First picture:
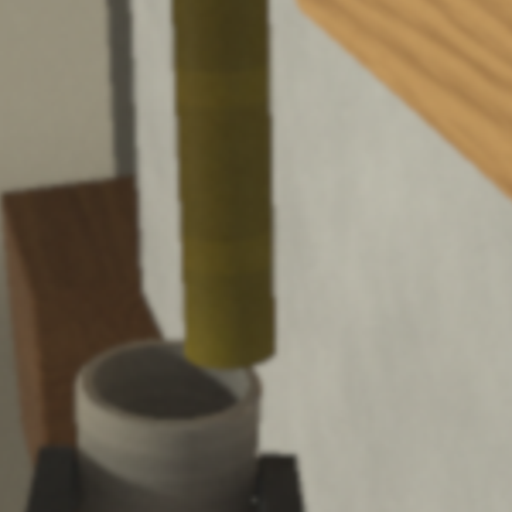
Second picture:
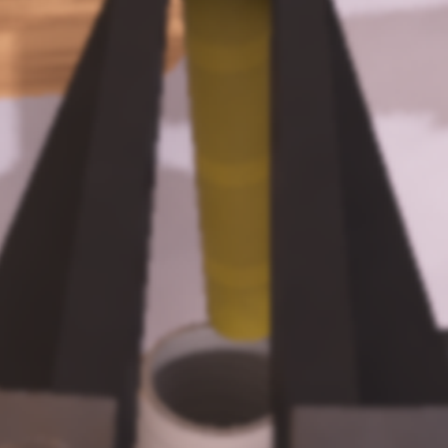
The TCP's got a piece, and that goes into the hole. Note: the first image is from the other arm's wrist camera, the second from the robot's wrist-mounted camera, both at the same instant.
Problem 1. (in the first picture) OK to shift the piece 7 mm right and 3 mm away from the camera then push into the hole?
Not yet. That move goes the wrong way. Tilt the piece's tail end 4 deg right and 4 deg toward the camera, pivoting on its tip. Shift the piece 7 mm left and 3 mm away from the camera. Then guide it straight in.
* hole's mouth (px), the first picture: [170, 380]
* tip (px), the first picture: [230, 351]
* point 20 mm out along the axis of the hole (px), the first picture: [175, 220]
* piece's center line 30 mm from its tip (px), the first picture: [222, 89]
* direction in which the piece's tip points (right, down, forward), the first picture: [0.02, 0.92, 0.40]
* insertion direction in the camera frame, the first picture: [-0.06, 0.88, 0.46]
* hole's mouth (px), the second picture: [220, 376]
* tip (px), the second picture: [245, 312]
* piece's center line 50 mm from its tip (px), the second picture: [228, 24]
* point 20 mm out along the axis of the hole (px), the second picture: [224, 269]
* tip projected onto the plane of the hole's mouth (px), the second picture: [243, 341]
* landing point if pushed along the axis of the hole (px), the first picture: [228, 395]
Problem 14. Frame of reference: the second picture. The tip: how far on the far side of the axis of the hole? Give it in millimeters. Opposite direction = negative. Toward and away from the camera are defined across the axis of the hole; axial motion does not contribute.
+7
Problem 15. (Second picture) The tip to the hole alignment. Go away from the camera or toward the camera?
toward
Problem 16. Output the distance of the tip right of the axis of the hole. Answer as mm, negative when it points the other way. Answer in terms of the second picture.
+3
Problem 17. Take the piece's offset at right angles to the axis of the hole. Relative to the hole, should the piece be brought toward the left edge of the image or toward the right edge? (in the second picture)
It should be brought toward the left edge.
